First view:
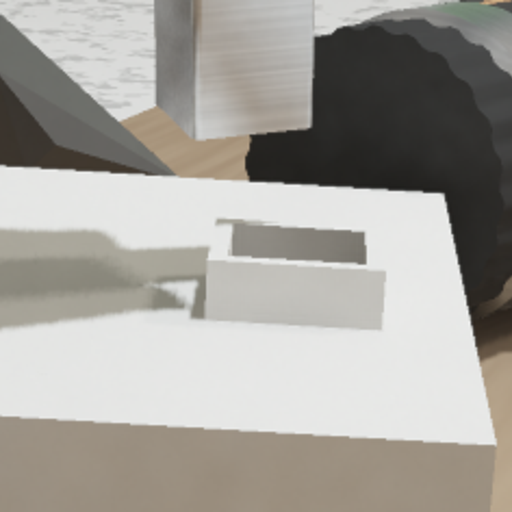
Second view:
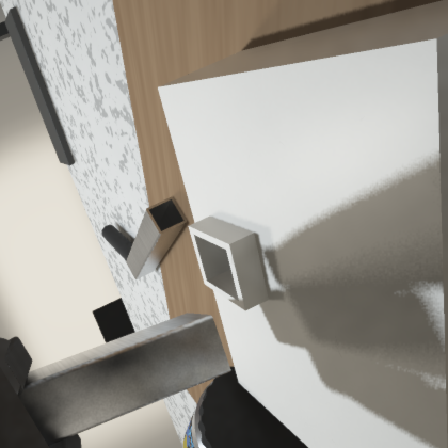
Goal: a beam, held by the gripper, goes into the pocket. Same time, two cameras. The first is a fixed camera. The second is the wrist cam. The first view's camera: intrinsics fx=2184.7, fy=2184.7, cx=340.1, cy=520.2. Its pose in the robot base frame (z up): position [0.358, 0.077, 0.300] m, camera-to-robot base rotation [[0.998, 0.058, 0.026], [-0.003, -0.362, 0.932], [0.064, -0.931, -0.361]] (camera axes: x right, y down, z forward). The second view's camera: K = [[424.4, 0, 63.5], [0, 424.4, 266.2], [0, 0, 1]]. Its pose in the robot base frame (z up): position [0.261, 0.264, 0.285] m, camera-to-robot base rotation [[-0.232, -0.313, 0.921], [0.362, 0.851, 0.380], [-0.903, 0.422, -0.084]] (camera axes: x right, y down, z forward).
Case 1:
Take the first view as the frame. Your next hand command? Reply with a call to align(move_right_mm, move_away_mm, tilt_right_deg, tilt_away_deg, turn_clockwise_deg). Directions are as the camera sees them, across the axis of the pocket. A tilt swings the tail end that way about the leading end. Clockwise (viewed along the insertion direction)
align(8.4, -14.1, 2, 8, 23)

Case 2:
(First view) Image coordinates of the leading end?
(232, 114)

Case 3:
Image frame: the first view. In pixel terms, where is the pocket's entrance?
(298, 243)

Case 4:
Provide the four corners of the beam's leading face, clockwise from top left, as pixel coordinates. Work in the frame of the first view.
(152, 101), (269, 89), (314, 127), (193, 140)

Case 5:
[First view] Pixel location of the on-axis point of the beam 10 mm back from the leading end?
(233, 31)

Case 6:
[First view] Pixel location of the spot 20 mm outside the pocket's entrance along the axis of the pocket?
(308, 68)

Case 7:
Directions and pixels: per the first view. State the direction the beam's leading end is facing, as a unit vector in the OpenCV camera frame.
[-0.03, 0.87, 0.48]

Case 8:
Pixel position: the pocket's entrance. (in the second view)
(215, 266)

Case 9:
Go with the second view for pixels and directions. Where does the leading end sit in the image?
(207, 340)

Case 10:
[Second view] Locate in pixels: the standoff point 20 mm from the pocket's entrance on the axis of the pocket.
(150, 297)

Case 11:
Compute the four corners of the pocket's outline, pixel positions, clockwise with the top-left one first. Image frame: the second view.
(193, 234), (226, 249), (239, 301), (206, 280)

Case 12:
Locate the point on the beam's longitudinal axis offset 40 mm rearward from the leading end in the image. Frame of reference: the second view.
(65, 395)

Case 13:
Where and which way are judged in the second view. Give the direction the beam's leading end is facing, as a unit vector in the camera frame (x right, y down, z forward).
[0.94, -0.31, 0.17]

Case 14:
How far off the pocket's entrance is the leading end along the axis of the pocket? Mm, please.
11.7 mm

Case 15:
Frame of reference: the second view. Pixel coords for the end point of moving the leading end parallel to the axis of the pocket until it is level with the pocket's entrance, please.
(245, 321)

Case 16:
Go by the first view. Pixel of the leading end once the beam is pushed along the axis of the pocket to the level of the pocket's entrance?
(228, 210)

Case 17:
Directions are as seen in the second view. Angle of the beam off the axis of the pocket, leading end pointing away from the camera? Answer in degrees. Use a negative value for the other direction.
+6

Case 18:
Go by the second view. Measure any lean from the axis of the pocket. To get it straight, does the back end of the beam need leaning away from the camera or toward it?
Away from the camera
